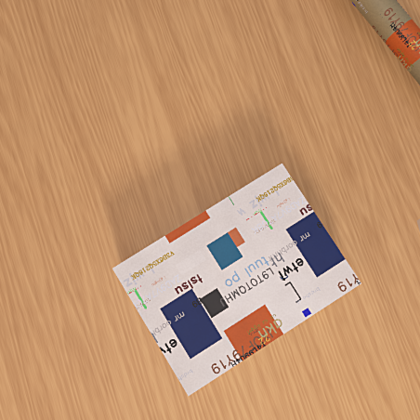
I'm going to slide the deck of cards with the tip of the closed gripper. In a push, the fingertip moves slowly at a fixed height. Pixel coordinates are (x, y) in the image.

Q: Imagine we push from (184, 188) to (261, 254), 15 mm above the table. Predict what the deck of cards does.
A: It slides, and turns clockwise by about 30° (seen from above).
